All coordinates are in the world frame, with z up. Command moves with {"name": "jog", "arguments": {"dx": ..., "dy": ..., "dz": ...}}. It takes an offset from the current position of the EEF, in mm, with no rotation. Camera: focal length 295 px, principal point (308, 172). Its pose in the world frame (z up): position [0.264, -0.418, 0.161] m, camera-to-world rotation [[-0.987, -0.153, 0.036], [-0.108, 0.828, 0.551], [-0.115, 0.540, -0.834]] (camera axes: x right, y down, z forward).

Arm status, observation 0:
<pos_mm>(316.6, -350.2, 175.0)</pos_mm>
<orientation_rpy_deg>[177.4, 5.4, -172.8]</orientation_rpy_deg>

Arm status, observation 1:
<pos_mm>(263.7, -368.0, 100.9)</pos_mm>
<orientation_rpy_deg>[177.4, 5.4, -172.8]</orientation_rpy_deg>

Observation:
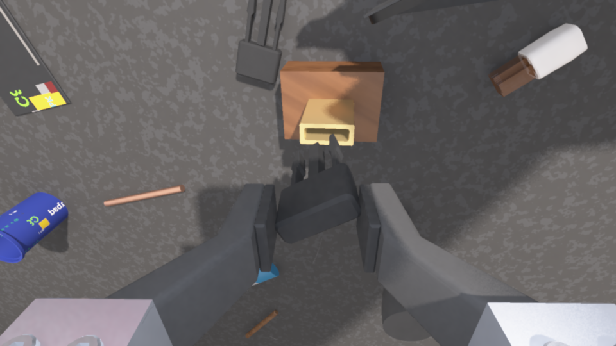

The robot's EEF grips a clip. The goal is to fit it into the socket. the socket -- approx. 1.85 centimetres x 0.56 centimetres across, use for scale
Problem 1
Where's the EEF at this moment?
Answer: (263.7, -368.0, 100.9)

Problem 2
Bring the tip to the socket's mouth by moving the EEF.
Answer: {"name": "jog", "arguments": {"dx": -2.8, "dy": 0.6, "dz": -14.1}}

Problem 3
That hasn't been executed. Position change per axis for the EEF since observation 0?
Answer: (-52.9, -17.8, -74.1)

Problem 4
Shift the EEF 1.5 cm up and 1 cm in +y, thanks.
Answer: {"name": "jog", "arguments": {"dx": 0.0, "dy": 10.0, "dz": 15.0}}
